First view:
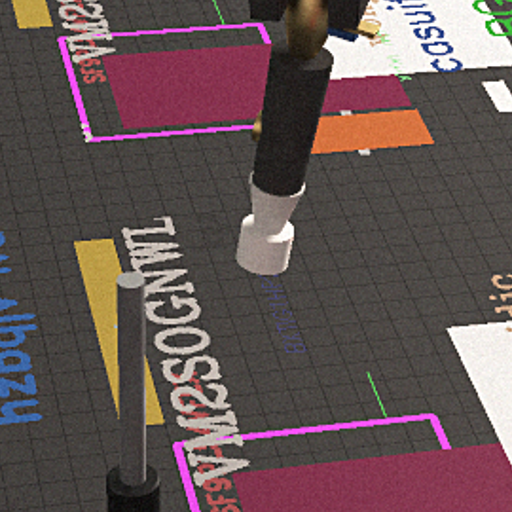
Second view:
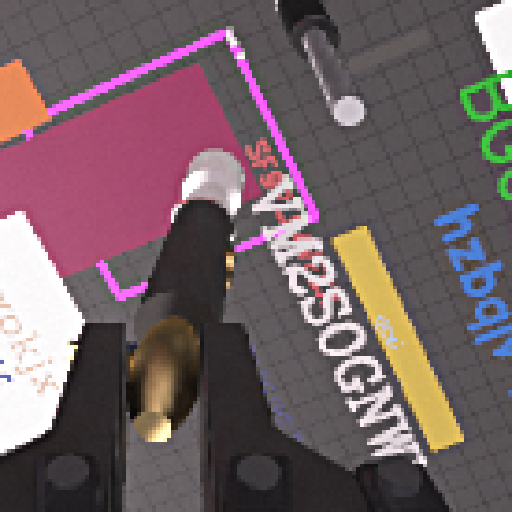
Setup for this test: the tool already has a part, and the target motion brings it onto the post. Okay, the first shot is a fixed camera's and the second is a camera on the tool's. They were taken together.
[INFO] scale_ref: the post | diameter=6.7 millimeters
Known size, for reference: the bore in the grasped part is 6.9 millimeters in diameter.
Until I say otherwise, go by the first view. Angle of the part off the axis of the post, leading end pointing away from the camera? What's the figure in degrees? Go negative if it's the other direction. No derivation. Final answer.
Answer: -1.5
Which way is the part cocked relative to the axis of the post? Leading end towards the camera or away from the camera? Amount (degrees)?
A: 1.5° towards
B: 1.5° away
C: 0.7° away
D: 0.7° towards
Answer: A
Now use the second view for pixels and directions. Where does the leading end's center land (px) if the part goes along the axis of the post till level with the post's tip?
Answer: (215, 173)
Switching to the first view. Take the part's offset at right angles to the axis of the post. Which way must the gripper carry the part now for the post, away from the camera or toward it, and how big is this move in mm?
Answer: Toward the camera, 7.3 mm.
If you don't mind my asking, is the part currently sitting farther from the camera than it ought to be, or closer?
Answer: farther
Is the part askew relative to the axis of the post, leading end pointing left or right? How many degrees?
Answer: 7.7° left
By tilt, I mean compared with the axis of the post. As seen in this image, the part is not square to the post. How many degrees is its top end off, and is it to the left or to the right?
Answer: 7.7 degrees, to the right
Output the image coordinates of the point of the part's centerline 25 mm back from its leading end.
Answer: (279, 171)
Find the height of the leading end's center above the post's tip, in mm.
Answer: 1.0
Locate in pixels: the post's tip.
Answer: (130, 280)
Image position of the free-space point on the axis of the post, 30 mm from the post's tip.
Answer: (129, 171)
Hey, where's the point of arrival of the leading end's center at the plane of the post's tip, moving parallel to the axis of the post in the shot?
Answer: (261, 264)
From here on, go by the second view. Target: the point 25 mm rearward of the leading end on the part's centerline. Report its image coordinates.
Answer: (201, 233)
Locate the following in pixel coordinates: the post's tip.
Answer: (348, 111)
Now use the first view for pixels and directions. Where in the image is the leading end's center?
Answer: (261, 261)
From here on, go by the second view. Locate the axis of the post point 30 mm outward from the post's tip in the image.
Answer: (374, 166)
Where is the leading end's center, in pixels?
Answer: (215, 175)
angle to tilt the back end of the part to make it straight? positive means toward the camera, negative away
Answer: +1.6°
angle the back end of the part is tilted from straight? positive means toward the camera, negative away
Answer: -1.6°
